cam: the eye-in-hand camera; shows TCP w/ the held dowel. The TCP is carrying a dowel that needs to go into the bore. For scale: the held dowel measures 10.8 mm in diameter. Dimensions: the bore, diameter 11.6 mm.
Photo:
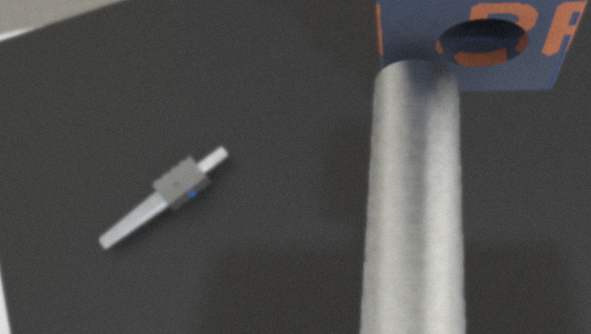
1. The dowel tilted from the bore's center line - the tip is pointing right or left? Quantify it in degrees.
2° right
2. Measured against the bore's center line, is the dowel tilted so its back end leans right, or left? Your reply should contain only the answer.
left
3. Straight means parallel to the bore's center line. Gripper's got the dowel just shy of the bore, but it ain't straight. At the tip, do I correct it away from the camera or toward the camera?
Toward
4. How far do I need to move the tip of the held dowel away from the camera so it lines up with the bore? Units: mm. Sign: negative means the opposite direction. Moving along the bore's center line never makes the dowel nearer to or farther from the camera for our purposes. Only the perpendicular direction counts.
-4
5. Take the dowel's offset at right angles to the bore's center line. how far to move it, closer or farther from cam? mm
closer, 4 mm
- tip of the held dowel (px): (416, 85)
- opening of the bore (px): (482, 43)
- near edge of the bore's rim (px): (483, 18)
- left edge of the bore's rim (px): (436, 46)
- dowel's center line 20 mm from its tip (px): (414, 227)
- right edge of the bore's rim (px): (528, 40)
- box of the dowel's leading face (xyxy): [375, 59, 457, 108]
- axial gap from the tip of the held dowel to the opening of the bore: 3 mm
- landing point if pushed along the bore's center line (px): (415, 64)
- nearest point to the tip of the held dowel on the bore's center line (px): (484, 65)
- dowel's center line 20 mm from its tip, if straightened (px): (421, 236)
